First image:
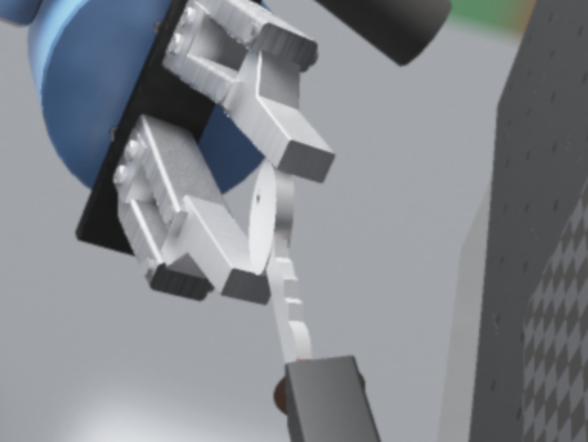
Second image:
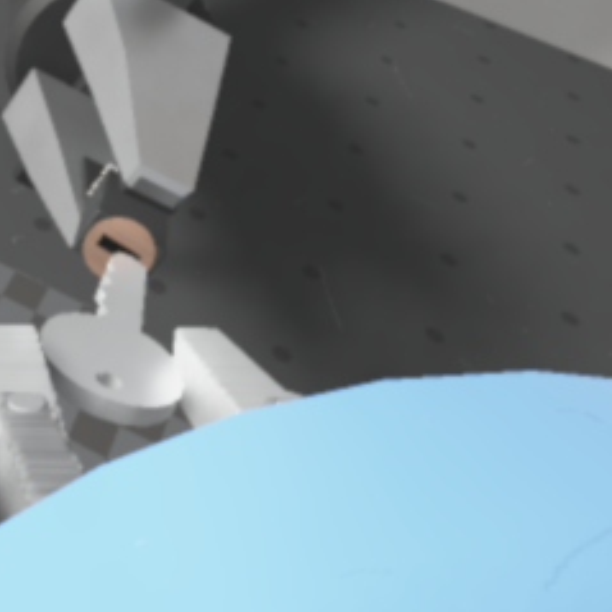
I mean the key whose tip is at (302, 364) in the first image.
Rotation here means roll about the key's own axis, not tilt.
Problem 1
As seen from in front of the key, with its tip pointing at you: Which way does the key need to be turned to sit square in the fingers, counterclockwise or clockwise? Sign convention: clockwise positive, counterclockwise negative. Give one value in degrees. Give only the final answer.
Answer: 14
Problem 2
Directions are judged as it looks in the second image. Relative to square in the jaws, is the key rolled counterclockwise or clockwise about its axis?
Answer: clockwise
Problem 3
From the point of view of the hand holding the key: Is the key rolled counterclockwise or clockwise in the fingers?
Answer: clockwise
